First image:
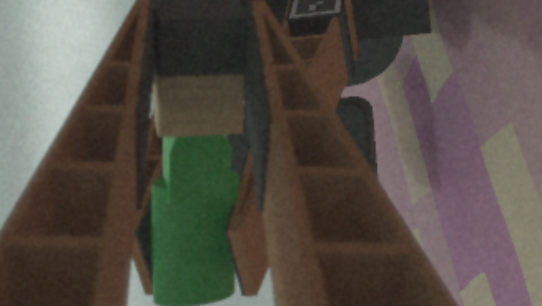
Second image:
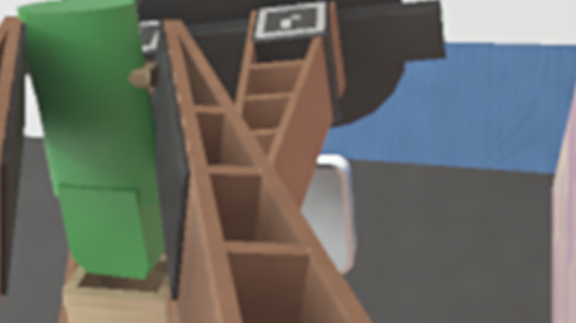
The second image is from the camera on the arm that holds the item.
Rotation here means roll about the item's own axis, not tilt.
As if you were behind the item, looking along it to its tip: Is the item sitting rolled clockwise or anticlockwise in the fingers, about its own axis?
clockwise
